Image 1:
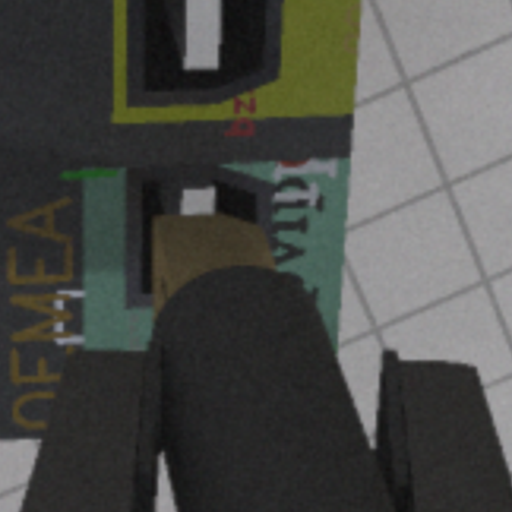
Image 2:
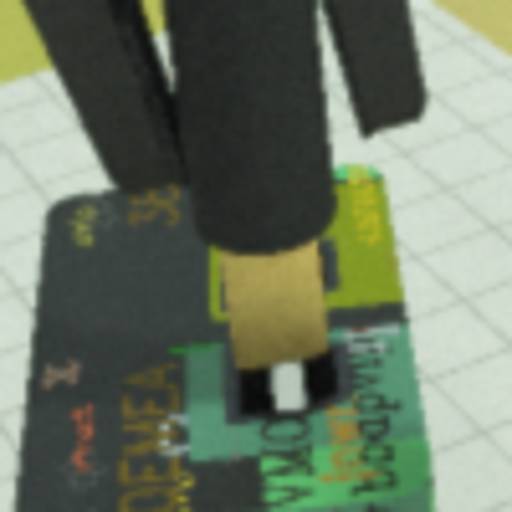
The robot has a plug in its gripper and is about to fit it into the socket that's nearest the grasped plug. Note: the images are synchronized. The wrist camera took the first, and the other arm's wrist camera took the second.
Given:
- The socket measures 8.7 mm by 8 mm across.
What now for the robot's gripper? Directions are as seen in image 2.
It's lined up and straight, so slide it straight in.

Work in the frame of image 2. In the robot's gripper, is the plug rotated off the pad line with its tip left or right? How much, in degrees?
Left, 10°
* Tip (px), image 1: (206, 264)
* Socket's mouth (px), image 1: (199, 236)
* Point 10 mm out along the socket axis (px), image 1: (221, 308)
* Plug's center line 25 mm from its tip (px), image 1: (269, 474)
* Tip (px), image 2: (281, 336)
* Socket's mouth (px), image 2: (287, 376)
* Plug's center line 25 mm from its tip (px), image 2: (246, 59)
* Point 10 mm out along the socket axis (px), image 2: (274, 273)
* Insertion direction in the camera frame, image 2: [0.11, 0.85, 0.51]
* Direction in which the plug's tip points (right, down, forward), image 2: [0.11, 0.85, 0.51]
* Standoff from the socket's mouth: 4.0 mm
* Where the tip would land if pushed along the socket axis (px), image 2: (286, 376)
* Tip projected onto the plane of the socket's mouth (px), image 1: (197, 236)

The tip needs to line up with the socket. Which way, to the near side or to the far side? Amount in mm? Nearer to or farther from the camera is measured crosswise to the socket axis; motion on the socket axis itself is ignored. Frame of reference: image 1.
0.0 mm
